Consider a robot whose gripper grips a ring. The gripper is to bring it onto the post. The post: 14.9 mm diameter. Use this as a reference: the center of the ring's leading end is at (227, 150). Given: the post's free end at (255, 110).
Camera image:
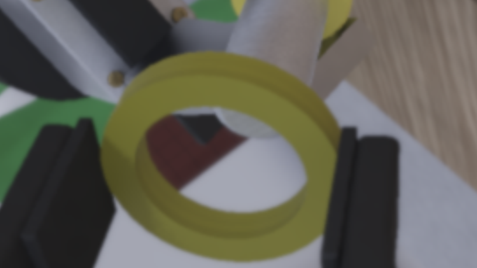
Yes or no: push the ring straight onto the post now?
Yes. It's lined up and straight, so push it straight on.
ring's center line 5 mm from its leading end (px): (220, 173)
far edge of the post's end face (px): (247, 135)
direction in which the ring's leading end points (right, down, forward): [0.09, -0.71, 0.70]
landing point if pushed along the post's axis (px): (243, 102)
